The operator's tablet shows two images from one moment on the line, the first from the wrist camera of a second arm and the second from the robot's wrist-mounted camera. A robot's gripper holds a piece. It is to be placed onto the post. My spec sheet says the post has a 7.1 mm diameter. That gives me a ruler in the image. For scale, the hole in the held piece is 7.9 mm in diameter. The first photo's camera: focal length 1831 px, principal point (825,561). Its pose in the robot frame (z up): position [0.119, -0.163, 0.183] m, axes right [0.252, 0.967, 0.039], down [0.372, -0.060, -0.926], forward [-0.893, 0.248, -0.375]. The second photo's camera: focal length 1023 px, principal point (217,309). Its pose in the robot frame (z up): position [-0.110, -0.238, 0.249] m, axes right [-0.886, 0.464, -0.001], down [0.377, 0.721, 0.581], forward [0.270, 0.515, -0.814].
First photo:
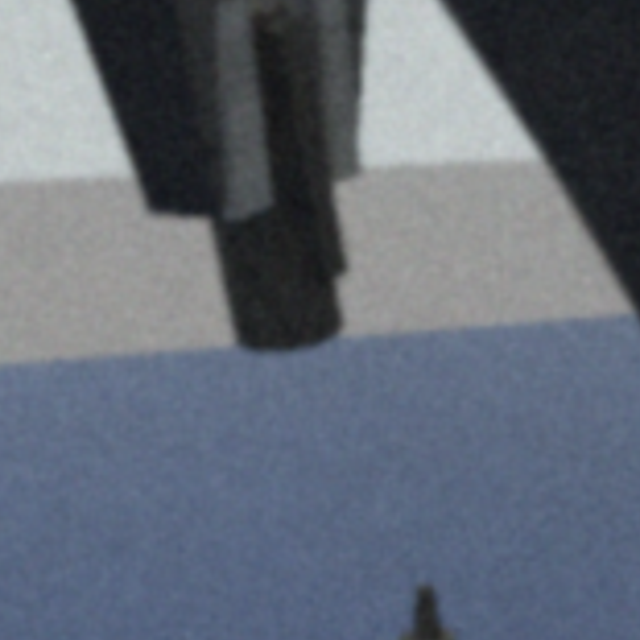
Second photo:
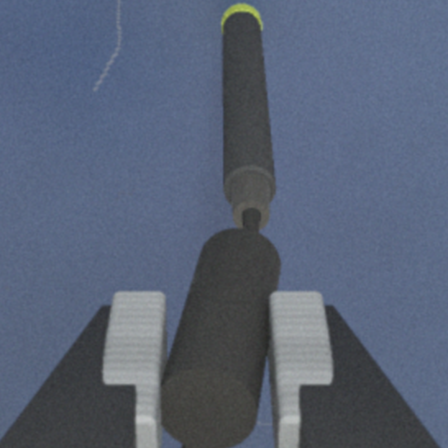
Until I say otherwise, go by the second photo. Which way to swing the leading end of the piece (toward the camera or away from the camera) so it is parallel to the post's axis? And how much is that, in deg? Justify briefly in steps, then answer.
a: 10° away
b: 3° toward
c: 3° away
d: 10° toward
If it were straight, the piece would be seen about 33° from end-on
It's seen about 30° from end-on
Its tail end leans 33 - 30 = 3° toward the camera, so its leading end points away from the camera
So: b
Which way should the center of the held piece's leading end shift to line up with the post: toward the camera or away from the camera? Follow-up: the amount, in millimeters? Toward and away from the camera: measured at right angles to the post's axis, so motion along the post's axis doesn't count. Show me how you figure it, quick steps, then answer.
The second photo: leading end at (240,263), post at (252,234)
The first photo: leading end at (290,334), post at (424,587)
Let g be the gap along the axis, d the offset away from the second photo's camera, and s the offset to the right in the second photo
s ≈ -2.0 mm
In the second photo it looks 3.9 mm out along the axis: 0.52 g + 0.85 d + 0.01 s = 3.9
In the first photo it looks 27.5 mm out along the axis: 0.92 g - 0.15 d + 0.36 s = 27.5
Solving: g = 28.6 mm, d = -12.9 mm
So: away, 12.9 mm
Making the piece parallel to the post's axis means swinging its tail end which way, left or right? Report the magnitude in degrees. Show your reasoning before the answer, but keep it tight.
Leading end at (240,263)
30 mm back along its center line: (210,391)
If it were straight, that would be at (244,405)
The difference has a component of 33.1 px left
At about 8.77 px/mm, that's 33.1 / 8.77 = 3.8 mm
Its tail end leans asin(3.8 / 30) = 7° that way, so its leading end points right
So: right, 7°
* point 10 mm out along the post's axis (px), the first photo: (421,503)
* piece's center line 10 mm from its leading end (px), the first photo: (271,243)
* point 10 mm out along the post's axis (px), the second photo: (253,267)
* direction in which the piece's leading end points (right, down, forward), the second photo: [0.13, -0.52, 0.84]
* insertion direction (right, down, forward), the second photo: [0.00, -0.58, 0.81]
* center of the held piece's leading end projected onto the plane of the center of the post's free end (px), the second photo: (237,167)
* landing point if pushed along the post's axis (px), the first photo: (308,582)
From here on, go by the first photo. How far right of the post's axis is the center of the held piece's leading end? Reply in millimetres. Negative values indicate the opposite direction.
-12.6
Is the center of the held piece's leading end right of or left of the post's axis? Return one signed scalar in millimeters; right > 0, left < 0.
-12.6
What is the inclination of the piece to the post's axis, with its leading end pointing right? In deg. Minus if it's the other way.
7
